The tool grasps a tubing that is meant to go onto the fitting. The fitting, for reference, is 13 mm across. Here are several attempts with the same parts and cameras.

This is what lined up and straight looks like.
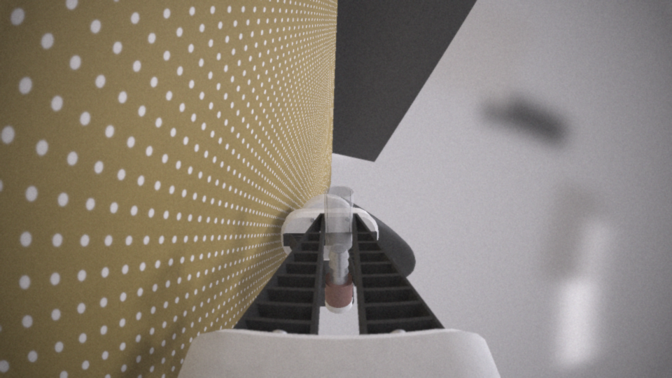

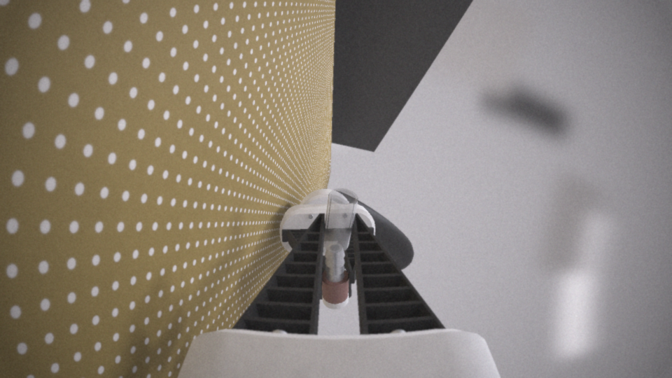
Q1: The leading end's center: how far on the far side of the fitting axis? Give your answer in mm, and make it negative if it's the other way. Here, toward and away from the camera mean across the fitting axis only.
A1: -2.2
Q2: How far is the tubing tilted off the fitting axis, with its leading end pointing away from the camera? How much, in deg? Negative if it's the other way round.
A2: 7.3
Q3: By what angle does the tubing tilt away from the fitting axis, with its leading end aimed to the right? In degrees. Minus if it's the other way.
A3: -6.9
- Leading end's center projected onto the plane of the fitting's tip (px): (335, 249)
